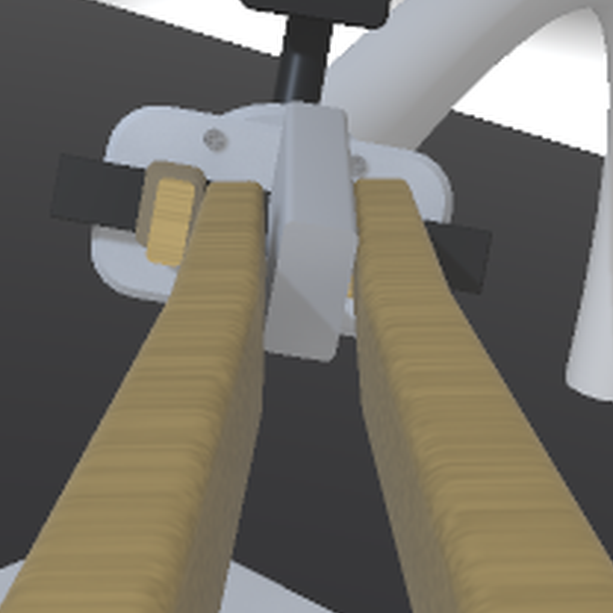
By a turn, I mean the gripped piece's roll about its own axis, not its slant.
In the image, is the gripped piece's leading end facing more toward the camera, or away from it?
Away
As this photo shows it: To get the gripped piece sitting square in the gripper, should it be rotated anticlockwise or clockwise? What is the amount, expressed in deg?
11 degrees anticlockwise
